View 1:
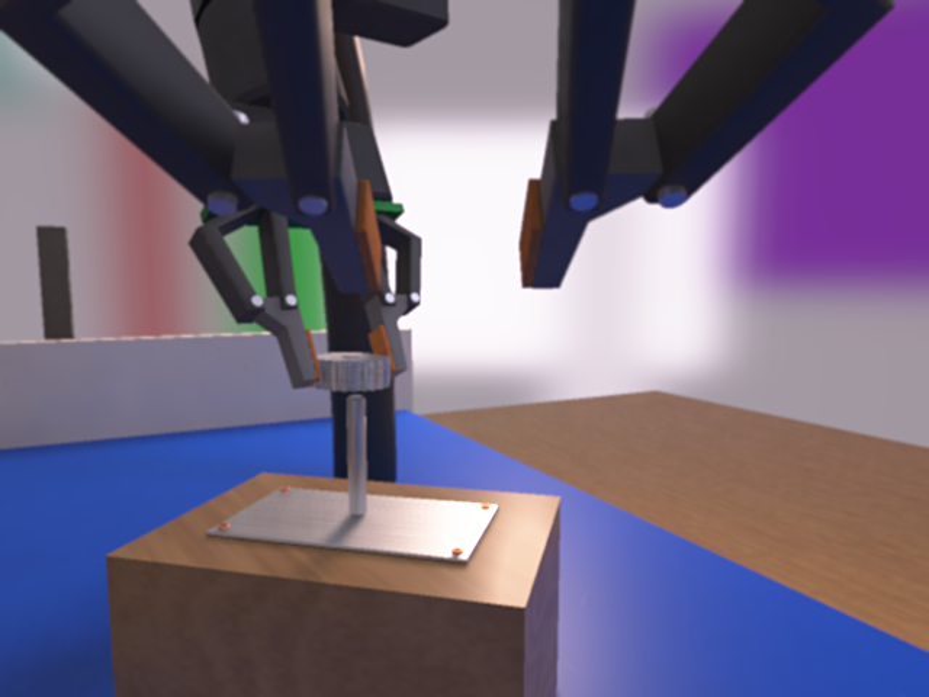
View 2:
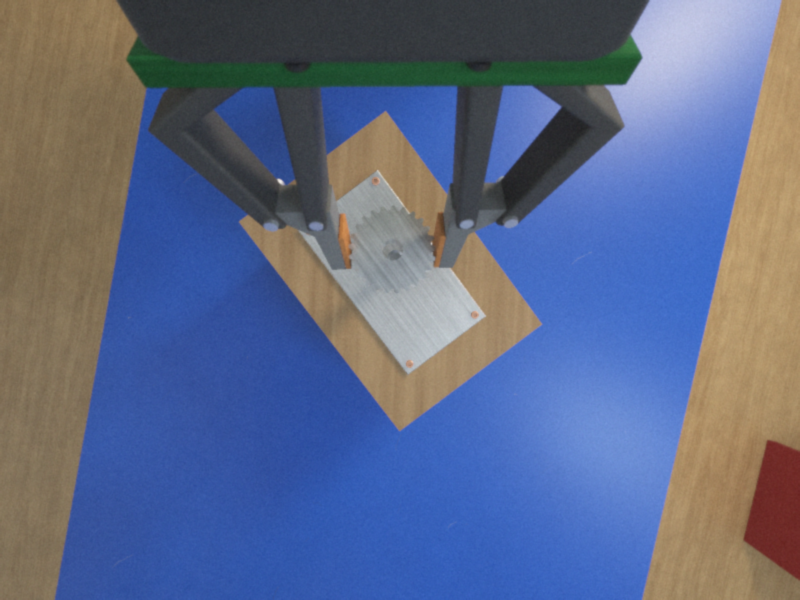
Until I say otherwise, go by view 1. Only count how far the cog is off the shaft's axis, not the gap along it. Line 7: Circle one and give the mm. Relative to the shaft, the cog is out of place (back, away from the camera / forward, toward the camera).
Back, away from the camera, 1 mm
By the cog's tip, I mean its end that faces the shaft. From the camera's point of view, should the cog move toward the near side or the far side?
Toward the near side.
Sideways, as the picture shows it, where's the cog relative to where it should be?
Too far left
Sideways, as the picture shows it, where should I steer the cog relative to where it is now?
Further right
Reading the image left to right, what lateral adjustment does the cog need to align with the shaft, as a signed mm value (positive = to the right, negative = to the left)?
+3 mm
